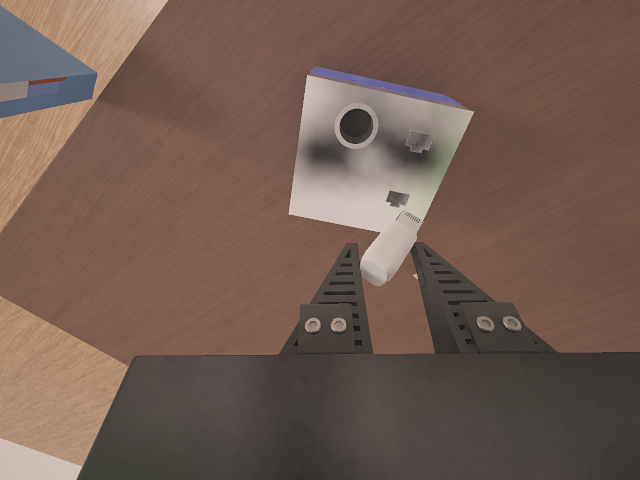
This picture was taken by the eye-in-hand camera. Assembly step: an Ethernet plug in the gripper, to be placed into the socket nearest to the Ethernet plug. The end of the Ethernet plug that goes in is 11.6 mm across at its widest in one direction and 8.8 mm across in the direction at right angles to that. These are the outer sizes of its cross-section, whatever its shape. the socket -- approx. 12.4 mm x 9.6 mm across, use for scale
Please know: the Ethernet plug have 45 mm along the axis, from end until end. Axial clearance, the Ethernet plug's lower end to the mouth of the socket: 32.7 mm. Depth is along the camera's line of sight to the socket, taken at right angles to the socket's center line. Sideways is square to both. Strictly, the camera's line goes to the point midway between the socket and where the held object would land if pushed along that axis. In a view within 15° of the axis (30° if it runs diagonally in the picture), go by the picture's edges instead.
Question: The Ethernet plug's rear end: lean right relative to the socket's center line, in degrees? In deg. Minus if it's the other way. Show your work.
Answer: Tip at (410, 220)
30 mm back along its center line: (387, 252)
If it were straight, that would be at (424, 257)
The difference has a component of 33.8 px left
At about 2.46 px/mm, that's 33.8 / 2.46 = 13.7 mm
Its rear end leans asin(13.7 / 30) = 27° that way, so its tip points right
So: -27
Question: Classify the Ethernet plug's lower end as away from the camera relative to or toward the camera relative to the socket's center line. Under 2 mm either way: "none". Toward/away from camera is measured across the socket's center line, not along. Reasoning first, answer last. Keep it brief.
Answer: Tip at (410, 220), socket at (397, 198)
Gap along the axis ≈ 32.7 mm
Pushed straight in, it lands at (400, 191)
Its miss has a component of 5.0 px toward the camera
Scale that way ≈ 1.47 px/mm
Offset = 5.0 / 1.47 = 3.4 mm
So: Toward
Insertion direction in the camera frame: [0.08, -0.57, 0.82]
